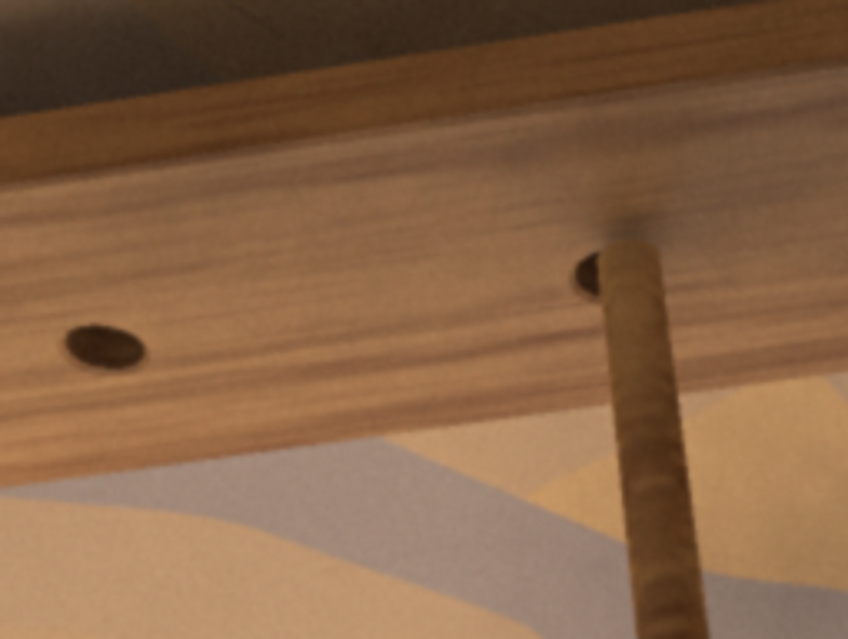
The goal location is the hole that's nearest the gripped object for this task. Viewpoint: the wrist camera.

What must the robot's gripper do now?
Swing the gripped object's back end 3° to the left, pivoting on its leading end. Shift the gripped object 1 mm to the left and 4 mm away from the viewer. Then guide it straight in.

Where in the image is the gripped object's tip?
[628, 259]

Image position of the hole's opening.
[613, 278]

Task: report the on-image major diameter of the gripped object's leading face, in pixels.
63 px

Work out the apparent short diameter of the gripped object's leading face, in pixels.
40 px

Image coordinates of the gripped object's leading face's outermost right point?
[659, 256]

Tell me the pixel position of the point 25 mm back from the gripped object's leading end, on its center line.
[668, 595]

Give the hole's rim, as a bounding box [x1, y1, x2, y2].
[574, 253, 651, 302]

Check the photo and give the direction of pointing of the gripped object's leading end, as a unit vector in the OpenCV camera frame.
[-0.13, -0.81, 0.57]

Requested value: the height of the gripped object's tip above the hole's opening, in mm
2 mm

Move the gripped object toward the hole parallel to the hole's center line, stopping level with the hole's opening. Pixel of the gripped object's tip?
[627, 237]

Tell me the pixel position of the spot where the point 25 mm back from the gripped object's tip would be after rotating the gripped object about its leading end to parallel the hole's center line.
[642, 597]
